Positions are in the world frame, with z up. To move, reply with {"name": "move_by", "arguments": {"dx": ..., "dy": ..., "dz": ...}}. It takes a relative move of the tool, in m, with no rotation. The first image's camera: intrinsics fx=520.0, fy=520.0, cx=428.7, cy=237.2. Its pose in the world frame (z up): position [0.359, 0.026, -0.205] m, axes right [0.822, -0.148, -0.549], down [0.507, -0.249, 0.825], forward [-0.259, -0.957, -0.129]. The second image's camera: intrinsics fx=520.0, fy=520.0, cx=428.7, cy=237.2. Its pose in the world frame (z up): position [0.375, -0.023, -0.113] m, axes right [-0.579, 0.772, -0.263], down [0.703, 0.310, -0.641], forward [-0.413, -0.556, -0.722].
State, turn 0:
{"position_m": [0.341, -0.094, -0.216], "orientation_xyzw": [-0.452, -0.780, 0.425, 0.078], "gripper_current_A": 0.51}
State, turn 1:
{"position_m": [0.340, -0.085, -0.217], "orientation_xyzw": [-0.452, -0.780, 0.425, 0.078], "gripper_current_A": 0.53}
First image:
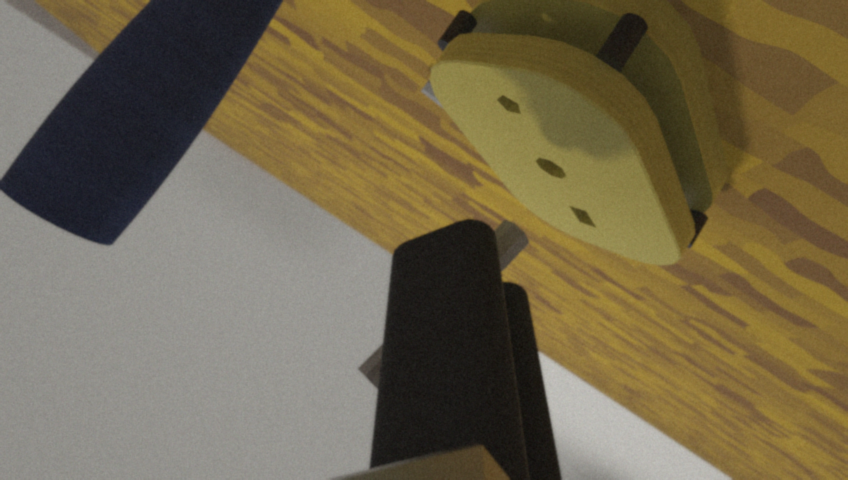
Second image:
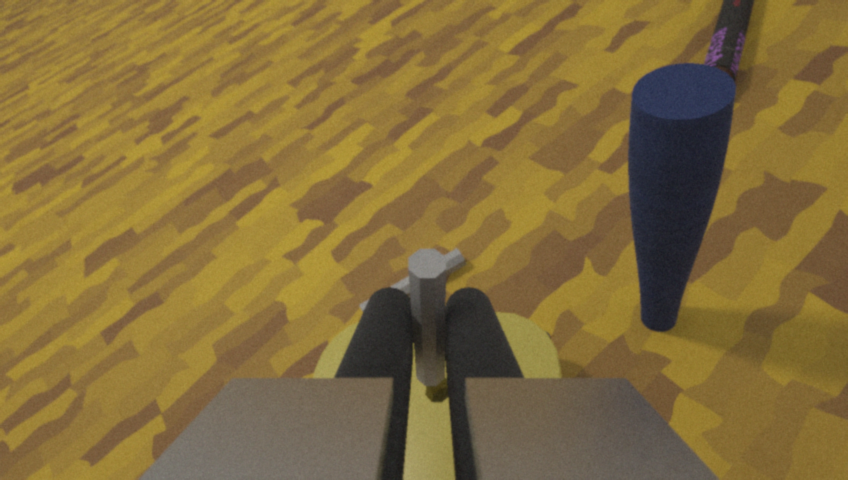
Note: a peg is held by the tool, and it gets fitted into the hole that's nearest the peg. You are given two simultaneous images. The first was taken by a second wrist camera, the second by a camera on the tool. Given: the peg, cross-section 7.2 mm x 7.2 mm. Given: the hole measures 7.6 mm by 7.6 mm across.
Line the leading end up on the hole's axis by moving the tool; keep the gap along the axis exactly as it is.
{"name": "move_by", "arguments": {"dx": -0.002, "dy": -0.005, "dz": 0.000}}
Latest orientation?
[-0.452, -0.780, 0.425, 0.078]
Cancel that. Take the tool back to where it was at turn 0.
{"name": "move_by", "arguments": {"dx": 0.001, "dy": -0.009, "dz": 0.001}}
